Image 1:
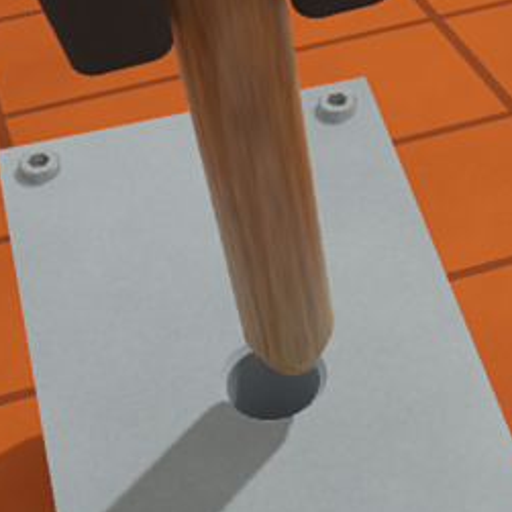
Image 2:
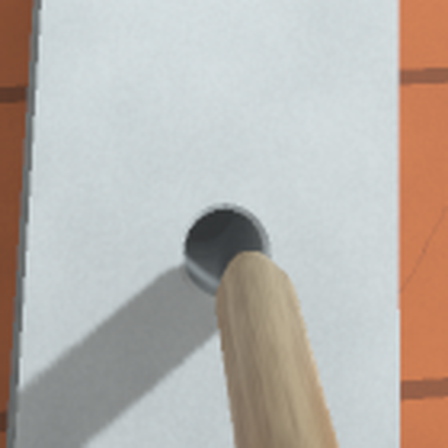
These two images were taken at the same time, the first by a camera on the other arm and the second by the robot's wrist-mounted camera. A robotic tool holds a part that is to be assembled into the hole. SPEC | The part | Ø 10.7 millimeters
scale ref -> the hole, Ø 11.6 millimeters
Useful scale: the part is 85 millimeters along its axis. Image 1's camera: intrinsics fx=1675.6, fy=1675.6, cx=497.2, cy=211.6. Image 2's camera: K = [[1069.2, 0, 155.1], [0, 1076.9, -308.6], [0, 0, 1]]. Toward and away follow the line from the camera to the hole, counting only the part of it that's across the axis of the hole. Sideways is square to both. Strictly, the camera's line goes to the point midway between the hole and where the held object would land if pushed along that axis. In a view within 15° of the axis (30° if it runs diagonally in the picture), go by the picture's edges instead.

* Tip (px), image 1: [293, 350]
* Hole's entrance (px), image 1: [272, 378]
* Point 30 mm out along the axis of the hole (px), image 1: [250, 207]
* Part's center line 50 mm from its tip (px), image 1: [244, 100]
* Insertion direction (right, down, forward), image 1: [-0.01, 0.70, 0.72]
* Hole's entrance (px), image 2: [224, 254]
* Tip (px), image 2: [250, 275]
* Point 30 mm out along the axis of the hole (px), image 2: [265, 339]
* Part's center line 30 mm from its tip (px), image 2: [281, 422]
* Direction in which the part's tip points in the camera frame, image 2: [-0.02, 0.02, 1.00]
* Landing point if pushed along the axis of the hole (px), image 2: [243, 262]
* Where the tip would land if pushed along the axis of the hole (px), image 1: [296, 378]
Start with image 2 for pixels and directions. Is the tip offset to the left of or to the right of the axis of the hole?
Right
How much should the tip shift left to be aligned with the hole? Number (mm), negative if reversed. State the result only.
1.9
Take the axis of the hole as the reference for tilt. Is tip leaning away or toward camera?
toward
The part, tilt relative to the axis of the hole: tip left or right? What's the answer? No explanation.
Right
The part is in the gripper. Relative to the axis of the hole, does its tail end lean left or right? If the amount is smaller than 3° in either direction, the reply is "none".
Left
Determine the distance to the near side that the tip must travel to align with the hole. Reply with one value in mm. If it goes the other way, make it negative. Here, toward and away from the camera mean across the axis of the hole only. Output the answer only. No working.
2.3
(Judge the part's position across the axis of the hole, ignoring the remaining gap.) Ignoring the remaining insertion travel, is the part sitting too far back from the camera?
Yes.
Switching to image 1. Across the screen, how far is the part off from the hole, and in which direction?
2.9 mm to the right
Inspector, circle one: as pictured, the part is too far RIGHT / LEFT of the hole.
Right
